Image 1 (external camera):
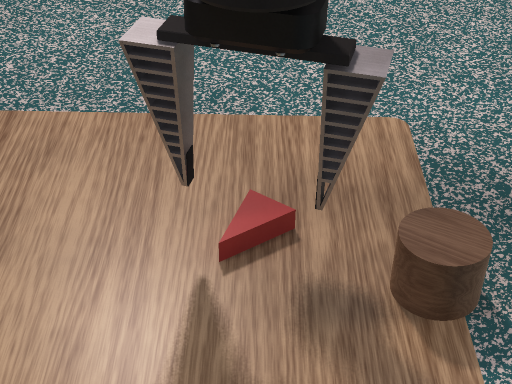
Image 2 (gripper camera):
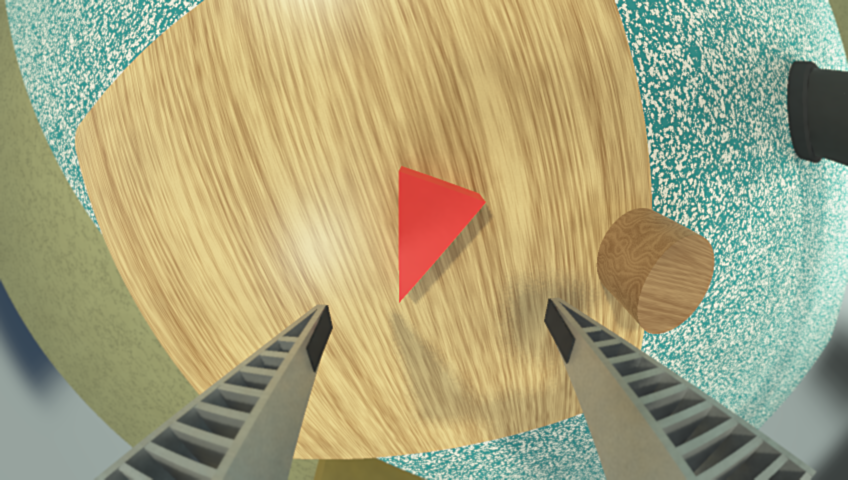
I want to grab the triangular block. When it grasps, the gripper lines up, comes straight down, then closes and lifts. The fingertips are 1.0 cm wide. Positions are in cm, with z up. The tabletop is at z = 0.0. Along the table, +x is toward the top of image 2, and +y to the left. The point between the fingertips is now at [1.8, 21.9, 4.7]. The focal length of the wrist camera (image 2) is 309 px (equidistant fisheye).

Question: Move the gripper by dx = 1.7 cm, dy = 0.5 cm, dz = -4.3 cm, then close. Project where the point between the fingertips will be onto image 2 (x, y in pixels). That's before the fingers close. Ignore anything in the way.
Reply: [423, 228]

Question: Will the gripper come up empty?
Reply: No.

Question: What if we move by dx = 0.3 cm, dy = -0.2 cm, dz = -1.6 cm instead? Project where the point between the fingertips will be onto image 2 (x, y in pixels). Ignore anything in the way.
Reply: [442, 285]
